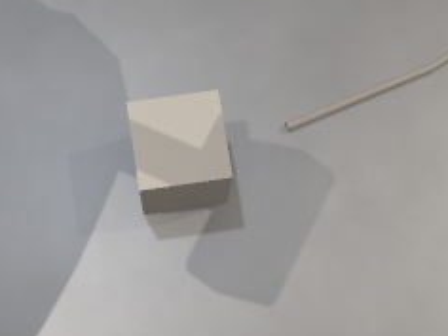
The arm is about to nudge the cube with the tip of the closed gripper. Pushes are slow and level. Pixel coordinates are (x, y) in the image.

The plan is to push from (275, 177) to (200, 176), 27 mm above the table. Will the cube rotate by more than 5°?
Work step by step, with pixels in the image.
In the image, it goes mostly left.
The center of mass is at (179, 154). Projected to the push's height, it's at (179, 145).
The push's line passes below the center of mass.
Pushing left, below the center of mass, turns it clockwise.
Answer: Yes.
